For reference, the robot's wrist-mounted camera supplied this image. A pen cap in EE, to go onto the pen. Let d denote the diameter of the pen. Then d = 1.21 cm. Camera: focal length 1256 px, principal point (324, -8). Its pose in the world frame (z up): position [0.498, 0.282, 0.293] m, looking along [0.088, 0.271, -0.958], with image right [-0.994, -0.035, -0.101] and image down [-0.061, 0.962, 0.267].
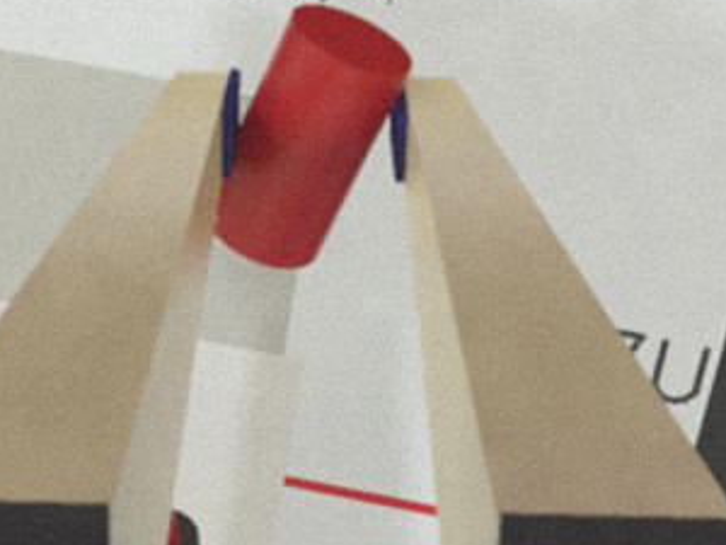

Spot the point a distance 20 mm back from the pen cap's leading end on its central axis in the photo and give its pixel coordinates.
(318, 110)
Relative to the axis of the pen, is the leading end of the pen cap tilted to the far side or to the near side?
far side
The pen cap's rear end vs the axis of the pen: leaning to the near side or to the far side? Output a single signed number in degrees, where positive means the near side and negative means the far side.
3
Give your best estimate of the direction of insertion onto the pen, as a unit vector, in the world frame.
[0.00, 1.00, -0.09]
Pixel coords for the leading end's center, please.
(261, 229)
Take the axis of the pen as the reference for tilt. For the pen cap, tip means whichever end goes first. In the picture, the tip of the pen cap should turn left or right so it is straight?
right
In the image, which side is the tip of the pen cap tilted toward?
Left
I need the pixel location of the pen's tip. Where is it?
(156, 504)
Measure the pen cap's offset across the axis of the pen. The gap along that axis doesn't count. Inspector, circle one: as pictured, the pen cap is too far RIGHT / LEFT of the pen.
Right
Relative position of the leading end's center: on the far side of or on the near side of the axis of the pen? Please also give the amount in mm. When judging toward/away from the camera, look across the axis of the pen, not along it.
19 mm to the far side
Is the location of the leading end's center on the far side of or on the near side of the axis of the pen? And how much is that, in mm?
19 mm to the far side
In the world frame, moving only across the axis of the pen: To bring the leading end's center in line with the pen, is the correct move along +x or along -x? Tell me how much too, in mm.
10 mm +x
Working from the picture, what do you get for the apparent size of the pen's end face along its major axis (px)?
28
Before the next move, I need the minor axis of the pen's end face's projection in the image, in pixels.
20
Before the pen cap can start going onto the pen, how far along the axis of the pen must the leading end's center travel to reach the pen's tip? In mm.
29 mm
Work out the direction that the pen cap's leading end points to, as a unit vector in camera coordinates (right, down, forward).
[-0.40, 0.85, 0.34]
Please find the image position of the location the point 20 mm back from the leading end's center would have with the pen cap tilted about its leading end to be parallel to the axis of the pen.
(262, 98)
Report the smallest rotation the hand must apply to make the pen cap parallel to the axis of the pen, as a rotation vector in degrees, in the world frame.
[-2, 2, 22]
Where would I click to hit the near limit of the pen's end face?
(156, 514)
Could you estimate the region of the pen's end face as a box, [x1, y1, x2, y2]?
[142, 493, 170, 514]
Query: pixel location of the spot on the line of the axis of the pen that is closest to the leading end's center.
(151, 316)
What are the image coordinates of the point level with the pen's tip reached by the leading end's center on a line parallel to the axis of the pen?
(259, 402)
